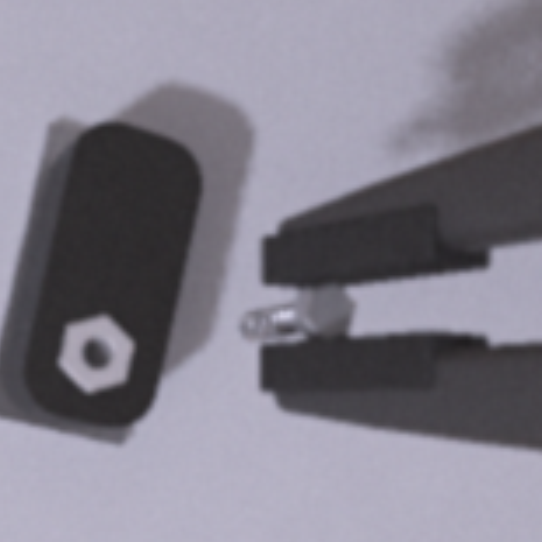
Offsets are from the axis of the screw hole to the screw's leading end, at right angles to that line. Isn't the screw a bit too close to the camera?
No

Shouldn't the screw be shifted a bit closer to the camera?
Yes

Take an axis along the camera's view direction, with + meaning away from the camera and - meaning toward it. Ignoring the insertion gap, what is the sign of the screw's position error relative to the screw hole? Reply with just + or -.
+
